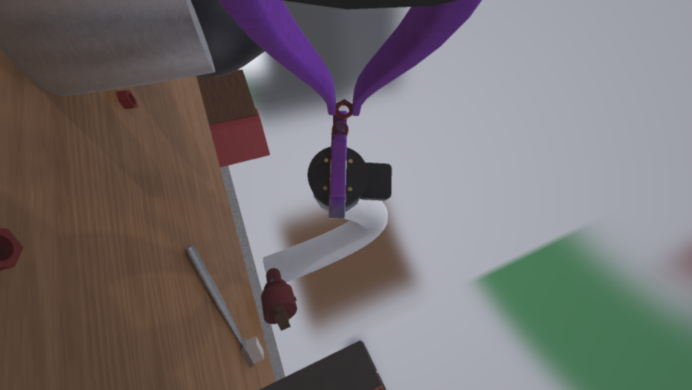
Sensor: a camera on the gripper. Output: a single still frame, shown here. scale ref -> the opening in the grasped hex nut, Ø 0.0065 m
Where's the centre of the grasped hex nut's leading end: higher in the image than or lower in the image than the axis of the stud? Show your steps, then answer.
Leading end at [343, 111], stud at [340, 125]
Gap along the axis ≈ 2.3 mm
Pushed straight on, it lands at [343, 111]
Its miss has a component of 13.4 px toward the top of the picture
Scale that way ≈ 1.68 px/mm
Offset = 13.4 / 1.68 = 8.0 mm
Answer: Higher

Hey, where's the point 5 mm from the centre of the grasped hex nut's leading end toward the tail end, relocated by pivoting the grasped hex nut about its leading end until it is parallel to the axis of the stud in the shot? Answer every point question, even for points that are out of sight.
[343, 108]

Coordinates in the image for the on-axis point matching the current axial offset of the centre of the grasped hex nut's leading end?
[340, 124]

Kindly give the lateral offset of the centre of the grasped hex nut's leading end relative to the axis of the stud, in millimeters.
8.2

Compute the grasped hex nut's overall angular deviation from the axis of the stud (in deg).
2
